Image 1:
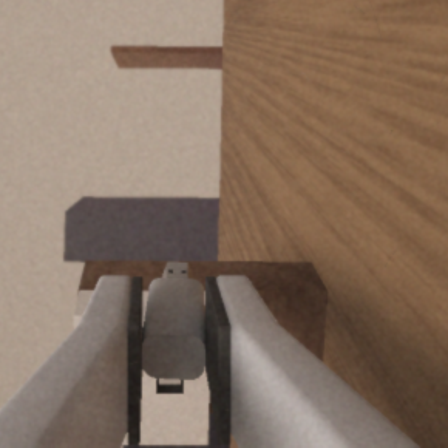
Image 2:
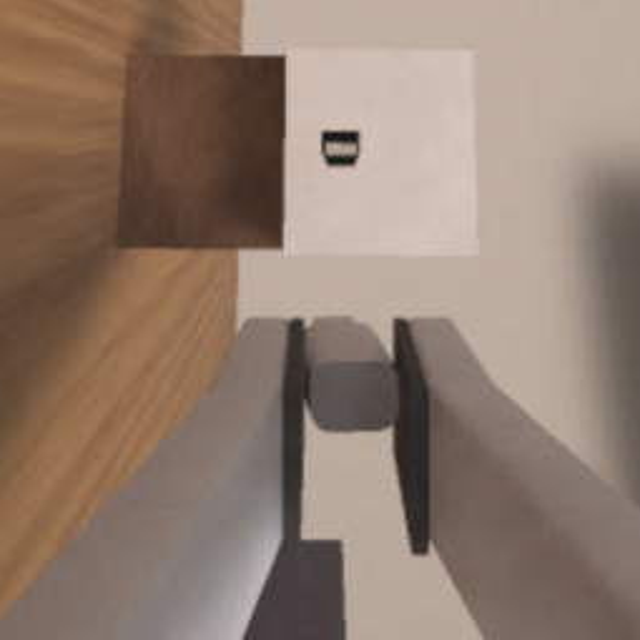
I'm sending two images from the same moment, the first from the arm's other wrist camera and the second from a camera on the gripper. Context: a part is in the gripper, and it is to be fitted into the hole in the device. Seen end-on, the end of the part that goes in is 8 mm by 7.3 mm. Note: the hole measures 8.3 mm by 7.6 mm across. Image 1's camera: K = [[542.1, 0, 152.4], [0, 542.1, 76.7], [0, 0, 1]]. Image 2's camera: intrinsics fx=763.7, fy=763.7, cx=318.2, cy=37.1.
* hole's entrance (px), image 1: (169, 382)
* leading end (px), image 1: (177, 274)
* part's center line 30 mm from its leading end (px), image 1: (174, 338)
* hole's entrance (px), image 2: (341, 148)
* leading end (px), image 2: (332, 335)
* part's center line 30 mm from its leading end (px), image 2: (349, 383)
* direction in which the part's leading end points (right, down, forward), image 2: [-0.07, 0.13, 0.99]
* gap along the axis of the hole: 3.2 mm
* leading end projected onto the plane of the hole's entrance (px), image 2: (332, 332)
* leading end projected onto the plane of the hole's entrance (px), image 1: (177, 268)
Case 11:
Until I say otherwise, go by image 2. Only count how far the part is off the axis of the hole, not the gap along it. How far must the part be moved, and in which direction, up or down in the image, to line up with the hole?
37.0 mm up
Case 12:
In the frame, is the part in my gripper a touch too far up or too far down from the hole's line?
down
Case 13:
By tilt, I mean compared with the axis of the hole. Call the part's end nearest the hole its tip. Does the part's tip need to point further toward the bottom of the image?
Yes
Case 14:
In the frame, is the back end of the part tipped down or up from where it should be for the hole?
down
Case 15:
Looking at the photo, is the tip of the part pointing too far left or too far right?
It's pointing too far left.
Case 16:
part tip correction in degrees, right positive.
4
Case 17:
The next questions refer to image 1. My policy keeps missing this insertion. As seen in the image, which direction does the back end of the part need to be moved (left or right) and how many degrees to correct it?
Right, 4 degrees
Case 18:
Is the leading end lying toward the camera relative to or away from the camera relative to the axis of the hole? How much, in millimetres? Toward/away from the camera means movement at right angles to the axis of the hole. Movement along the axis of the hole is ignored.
toward, 36.8 mm
